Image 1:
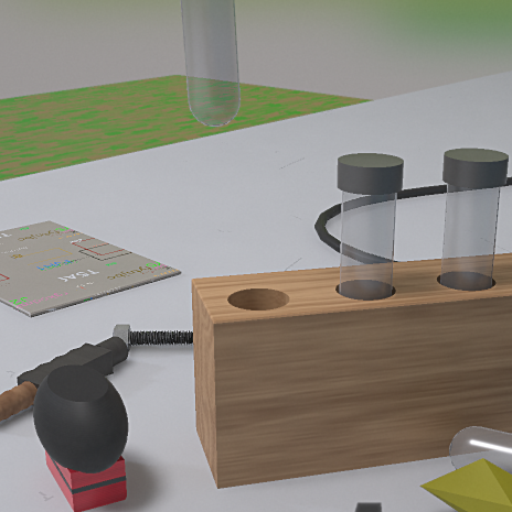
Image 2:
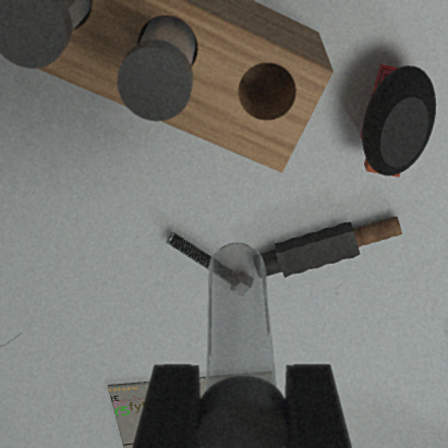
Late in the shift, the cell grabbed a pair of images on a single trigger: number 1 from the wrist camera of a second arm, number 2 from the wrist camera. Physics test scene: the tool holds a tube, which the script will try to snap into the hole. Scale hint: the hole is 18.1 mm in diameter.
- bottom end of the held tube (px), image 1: [216, 125]
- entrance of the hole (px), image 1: [258, 299]
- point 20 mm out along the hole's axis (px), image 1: [258, 233]
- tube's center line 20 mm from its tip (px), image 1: [211, 58]
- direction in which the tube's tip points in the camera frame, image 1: [0.03, 0.94, 0.35]
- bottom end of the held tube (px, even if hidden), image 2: [236, 256]
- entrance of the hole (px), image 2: [267, 92]
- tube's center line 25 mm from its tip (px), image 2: [238, 307]
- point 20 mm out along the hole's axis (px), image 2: [269, 112]
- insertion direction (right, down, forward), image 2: [-0.03, -0.55, 0.84]
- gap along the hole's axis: 44 mm
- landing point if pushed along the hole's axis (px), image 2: [237, 192]
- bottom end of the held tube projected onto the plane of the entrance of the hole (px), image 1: [218, 263]

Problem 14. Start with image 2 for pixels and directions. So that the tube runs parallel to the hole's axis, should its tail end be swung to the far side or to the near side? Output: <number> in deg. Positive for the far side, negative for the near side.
-2

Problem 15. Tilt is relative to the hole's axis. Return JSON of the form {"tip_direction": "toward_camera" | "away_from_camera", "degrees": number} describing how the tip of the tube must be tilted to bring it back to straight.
{"tip_direction": "away_from_camera", "degrees": 2}

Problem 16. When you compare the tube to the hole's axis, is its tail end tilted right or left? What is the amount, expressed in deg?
2 degrees right

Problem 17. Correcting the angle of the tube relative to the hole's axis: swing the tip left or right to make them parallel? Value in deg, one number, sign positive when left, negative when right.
-2

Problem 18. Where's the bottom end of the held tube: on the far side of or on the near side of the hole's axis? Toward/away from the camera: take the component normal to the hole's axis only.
far side

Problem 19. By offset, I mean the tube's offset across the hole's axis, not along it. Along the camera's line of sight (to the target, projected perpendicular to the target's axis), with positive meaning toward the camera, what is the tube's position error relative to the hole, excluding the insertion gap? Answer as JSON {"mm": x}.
{"mm": -33}

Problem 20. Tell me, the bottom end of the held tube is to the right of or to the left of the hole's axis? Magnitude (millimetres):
10 mm left

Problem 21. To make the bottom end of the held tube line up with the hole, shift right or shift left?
right
